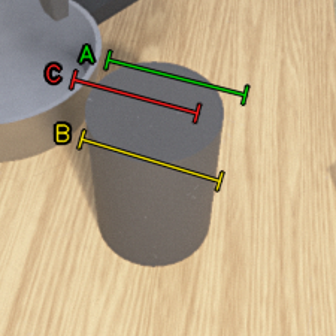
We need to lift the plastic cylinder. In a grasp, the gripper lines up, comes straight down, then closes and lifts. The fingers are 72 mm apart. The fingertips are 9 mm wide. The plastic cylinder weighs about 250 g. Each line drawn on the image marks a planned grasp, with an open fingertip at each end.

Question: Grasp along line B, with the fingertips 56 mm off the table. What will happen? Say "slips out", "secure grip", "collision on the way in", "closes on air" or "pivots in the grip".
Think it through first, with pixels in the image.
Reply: Open fingertips: (81, 139) and (219, 181)
Way in: clear.
The fingers overlap it by 32 mm from their tips.
Width at the pads: 62 mm
Once gripped, the pads press on it head-on.
Weight: about 250 g
Center of mass: (153, 167), 5 mm horizontally from the middle of where it's gripped
The pads can hold that.
Answer: secure grip
